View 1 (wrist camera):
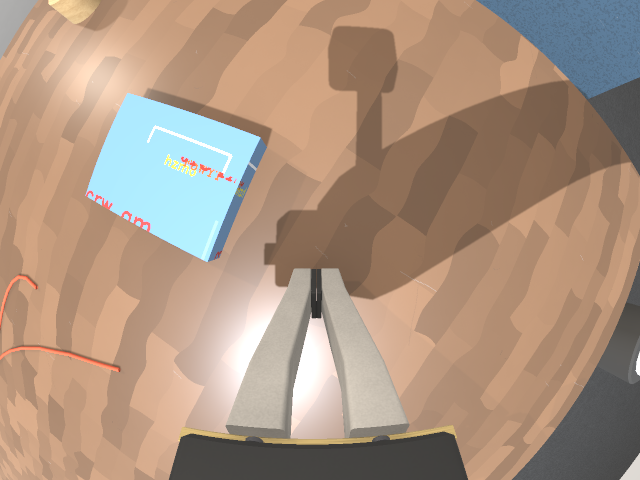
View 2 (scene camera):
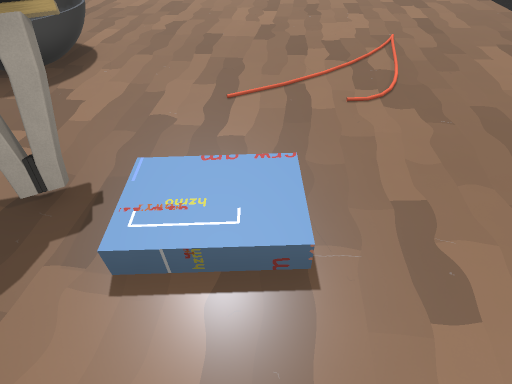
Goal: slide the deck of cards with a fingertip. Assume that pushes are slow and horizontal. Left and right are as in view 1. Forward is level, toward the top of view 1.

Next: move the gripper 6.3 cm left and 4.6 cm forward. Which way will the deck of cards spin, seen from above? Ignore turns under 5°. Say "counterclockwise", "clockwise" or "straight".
straight

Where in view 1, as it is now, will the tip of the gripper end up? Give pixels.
(204, 198)

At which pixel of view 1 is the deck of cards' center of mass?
(166, 170)

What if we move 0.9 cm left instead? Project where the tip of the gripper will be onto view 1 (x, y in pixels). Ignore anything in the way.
(299, 281)

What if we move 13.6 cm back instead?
(317, 462)

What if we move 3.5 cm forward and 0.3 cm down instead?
(316, 217)
